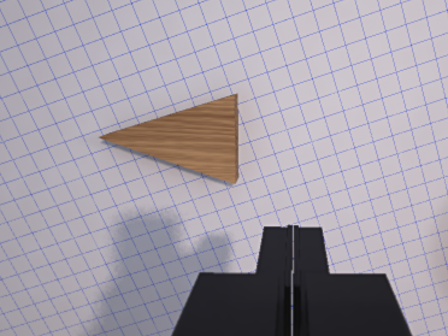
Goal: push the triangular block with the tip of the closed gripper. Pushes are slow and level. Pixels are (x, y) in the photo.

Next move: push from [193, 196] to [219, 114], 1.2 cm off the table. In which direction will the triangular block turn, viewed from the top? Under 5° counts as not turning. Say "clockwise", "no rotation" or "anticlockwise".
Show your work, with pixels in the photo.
In the photo, it goes mostly up.
The center of mass is at [192, 137].
The push's line passes right of the center of mass.
Pushing up, right of the center of mass, turns it counterclockwise.
Answer: anticlockwise
